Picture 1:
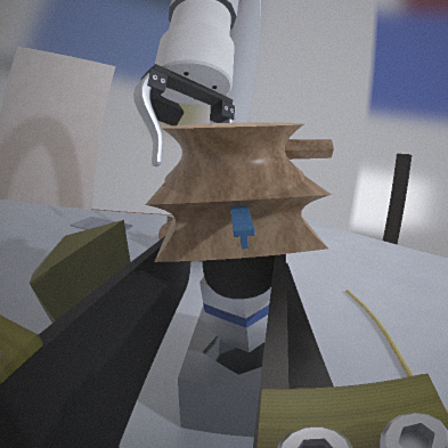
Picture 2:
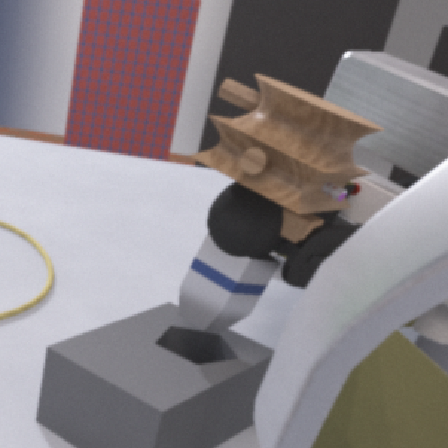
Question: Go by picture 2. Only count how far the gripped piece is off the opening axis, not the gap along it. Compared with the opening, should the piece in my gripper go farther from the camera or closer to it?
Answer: It should go closer to the camera.

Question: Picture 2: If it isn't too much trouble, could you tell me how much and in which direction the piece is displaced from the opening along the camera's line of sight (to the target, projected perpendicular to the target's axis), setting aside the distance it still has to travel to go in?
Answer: 1.8 mm away from the camera

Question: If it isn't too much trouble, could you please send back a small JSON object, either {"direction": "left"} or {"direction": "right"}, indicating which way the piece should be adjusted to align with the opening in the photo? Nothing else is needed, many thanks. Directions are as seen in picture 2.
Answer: {"direction": "right"}

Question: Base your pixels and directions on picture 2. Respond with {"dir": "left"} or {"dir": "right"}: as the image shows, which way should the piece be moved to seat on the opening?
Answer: {"dir": "right"}

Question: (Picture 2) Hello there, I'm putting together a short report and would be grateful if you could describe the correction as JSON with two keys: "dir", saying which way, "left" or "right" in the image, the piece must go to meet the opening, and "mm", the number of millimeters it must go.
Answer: {"dir": "right", "mm": 0.9}

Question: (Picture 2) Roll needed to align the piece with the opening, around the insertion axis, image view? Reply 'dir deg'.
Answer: cw 7.3

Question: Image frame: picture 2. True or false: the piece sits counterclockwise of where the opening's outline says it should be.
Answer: True.

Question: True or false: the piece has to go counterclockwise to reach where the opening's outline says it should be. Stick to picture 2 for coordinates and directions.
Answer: False.

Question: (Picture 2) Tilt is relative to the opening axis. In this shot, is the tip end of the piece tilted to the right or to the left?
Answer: It's tilted to the left.

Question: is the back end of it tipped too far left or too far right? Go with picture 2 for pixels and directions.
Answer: right

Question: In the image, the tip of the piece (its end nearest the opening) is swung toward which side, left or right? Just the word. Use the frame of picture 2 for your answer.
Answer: left
